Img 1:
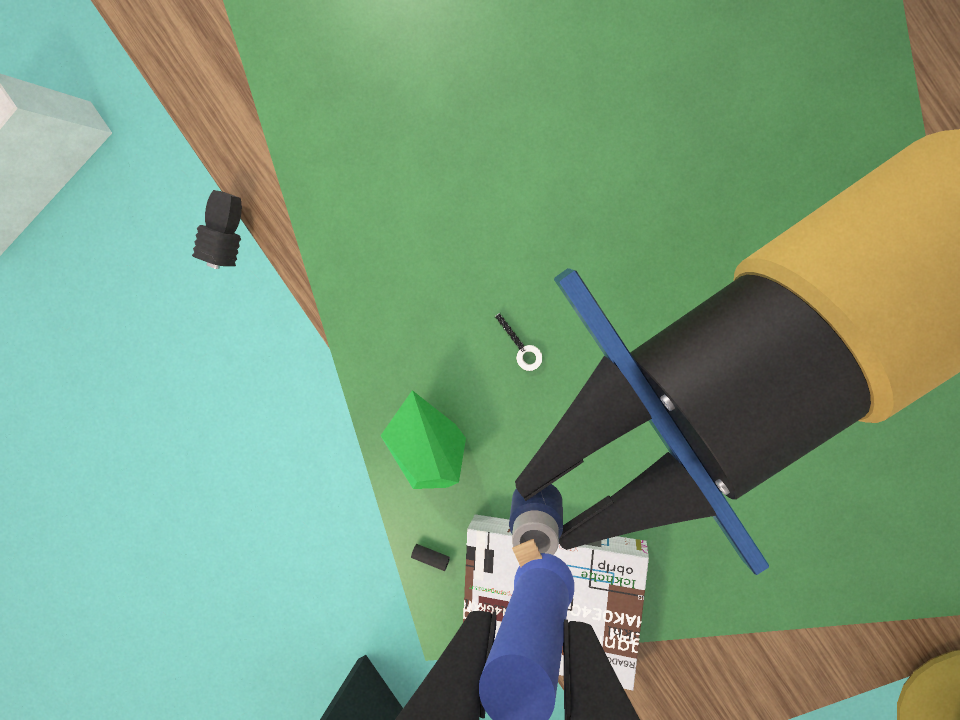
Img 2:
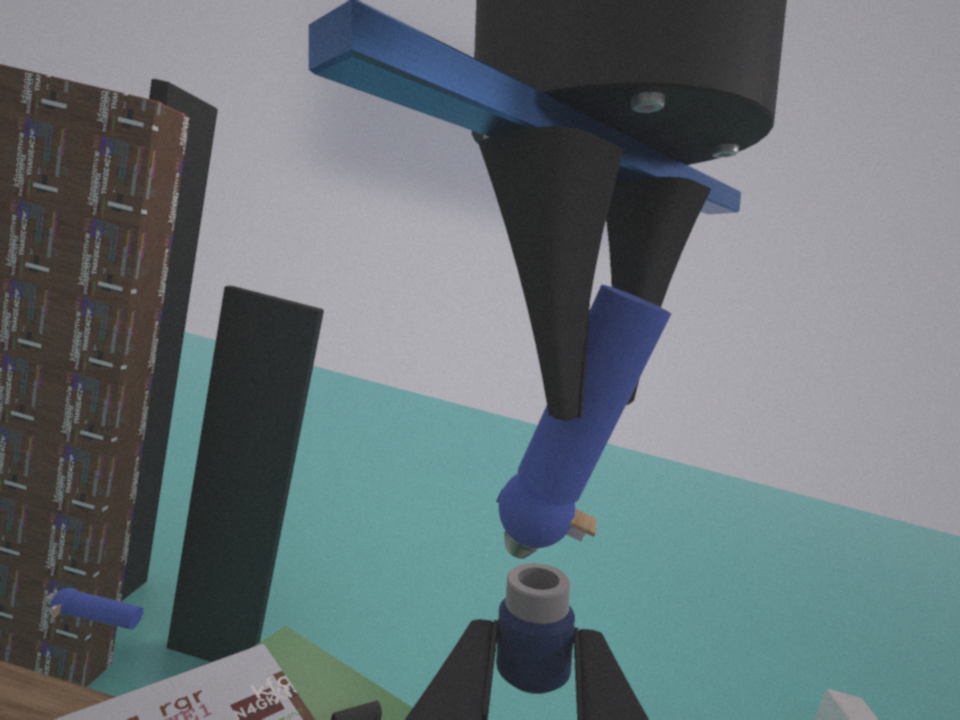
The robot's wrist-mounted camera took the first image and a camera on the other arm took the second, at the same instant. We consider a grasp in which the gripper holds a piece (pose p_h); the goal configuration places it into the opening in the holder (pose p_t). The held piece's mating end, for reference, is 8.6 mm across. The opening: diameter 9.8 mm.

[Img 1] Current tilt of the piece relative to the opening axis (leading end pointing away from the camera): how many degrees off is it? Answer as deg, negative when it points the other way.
20

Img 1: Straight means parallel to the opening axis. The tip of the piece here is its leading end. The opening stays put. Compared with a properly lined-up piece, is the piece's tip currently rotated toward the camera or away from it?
The tip is rotated 20° away from the camera.

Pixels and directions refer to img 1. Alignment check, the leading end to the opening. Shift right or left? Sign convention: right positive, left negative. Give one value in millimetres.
-4.3

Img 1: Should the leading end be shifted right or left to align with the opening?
left

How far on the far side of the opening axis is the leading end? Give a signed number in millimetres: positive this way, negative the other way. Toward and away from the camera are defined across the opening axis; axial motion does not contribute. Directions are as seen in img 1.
3.7

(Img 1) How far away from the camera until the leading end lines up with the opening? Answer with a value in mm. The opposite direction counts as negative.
-3.7

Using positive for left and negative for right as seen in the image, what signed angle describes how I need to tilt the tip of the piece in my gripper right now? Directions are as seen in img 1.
6°

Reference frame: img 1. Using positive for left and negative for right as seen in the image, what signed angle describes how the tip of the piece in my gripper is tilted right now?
-6°
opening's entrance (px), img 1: [535, 542]
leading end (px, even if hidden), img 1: [548, 568]
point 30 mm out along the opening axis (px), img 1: [531, 617]
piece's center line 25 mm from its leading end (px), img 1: [538, 605]
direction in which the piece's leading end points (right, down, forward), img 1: [0.22, 0.00, 0.98]
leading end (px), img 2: [516, 550]
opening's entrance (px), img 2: [538, 578]
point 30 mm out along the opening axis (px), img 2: [546, 454]
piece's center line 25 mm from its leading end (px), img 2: [559, 459]
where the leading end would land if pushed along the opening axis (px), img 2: [514, 578]
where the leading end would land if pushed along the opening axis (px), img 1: [548, 553]
